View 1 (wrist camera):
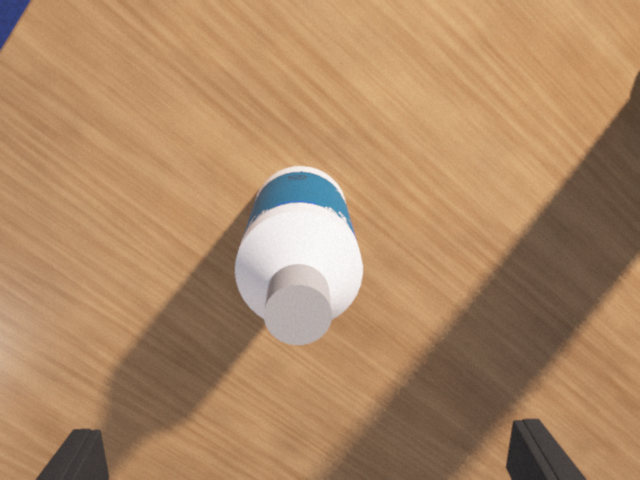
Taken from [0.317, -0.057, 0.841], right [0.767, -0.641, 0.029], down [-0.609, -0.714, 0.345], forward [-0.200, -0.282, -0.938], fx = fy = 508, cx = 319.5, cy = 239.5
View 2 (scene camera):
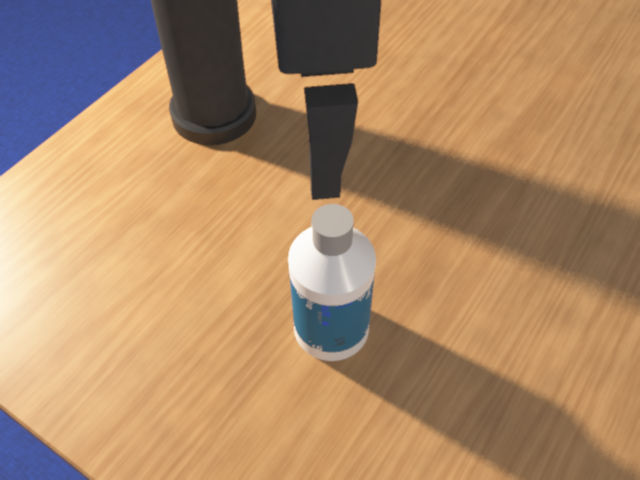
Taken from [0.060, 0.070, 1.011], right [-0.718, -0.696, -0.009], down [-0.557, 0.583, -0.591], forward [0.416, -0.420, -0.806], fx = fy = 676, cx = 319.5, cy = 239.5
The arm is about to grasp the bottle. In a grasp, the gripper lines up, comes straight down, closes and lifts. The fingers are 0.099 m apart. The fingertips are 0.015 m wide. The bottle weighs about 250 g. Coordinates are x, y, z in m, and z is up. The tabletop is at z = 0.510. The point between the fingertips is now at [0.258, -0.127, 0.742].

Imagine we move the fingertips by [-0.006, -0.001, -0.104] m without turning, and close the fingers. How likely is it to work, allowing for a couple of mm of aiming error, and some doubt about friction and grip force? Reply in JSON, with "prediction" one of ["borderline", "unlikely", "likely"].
{"prediction": "likely"}

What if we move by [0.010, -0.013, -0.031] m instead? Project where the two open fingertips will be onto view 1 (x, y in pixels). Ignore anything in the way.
[197, 385] and [520, 379]

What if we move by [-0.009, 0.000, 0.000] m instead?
[80, 471] and [477, 461]
